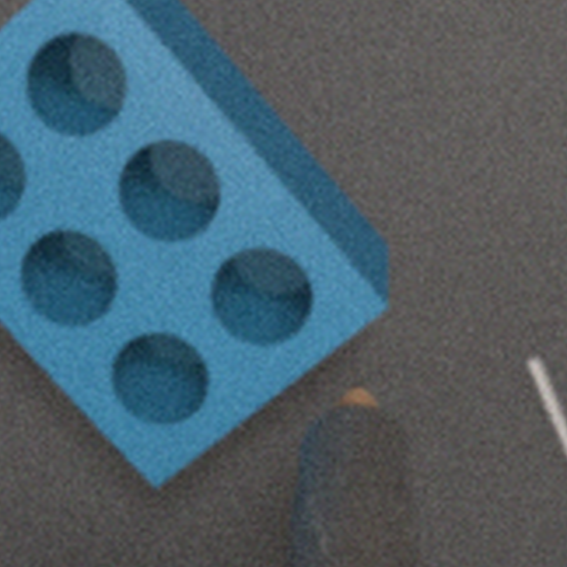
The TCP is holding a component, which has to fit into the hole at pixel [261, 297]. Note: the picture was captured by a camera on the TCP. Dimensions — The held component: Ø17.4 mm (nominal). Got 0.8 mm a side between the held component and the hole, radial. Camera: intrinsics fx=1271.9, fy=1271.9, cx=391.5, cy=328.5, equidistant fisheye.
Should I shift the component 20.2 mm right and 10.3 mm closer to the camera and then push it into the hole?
Not yet. That move goes the wrong way. Swing the component's tail end 3° farther from the camera, pivoting on its leading end. Move the component 20.2 mm left and 10.3 mm closer to the camera. Then slide it straight in.
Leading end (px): (357, 387)
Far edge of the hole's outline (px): (253, 344)
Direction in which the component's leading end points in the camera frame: [-0.02, -0.28, 0.96]
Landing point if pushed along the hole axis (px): (358, 368)
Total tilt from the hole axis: 3°
